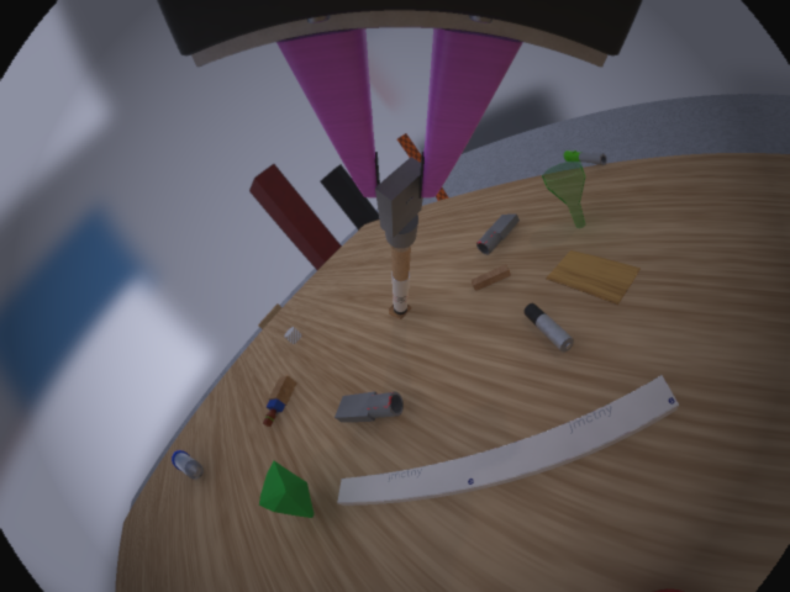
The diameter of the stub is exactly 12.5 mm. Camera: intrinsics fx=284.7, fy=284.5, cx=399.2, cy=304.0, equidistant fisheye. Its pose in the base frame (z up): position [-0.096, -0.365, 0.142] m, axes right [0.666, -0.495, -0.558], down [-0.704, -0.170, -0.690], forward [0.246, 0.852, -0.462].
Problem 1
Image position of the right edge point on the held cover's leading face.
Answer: (416, 234)

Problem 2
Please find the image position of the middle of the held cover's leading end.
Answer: (400, 234)

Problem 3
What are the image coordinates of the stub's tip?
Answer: (401, 243)

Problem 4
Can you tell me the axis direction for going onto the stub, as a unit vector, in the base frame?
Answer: [0.00, 0.75, -0.66]

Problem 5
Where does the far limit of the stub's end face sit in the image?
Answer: (401, 234)

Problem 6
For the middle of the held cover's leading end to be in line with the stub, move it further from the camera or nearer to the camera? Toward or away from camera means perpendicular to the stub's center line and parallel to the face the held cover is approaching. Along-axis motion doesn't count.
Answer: Further

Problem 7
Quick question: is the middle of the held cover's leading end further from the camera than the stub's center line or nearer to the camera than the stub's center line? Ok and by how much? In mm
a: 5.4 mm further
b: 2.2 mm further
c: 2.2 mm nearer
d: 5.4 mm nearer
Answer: c

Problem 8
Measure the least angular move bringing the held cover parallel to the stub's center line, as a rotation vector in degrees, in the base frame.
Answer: [-6, 5, 5]

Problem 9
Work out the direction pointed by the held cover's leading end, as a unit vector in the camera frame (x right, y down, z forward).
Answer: [0.00, 0.17, 0.99]

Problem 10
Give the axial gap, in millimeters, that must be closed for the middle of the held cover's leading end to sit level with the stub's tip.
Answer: 13.2 mm

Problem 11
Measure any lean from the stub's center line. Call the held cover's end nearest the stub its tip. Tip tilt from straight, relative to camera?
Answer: 9° away from the camera.

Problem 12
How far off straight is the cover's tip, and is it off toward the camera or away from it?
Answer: 9°, away from the camera

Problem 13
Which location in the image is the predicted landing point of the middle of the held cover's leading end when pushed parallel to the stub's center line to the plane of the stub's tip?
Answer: (400, 246)

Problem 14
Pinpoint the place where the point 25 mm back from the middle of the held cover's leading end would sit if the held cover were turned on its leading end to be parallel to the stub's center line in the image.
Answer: (401, 206)

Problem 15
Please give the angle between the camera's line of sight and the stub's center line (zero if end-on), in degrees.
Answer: 32

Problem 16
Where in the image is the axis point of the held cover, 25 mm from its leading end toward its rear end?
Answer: (401, 213)

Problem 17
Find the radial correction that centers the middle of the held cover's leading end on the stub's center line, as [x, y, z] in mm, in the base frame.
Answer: [1.7, 0.9, 1.0]

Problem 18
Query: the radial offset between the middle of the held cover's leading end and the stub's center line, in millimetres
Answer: 2.2

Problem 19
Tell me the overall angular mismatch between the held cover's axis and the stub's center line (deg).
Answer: 9
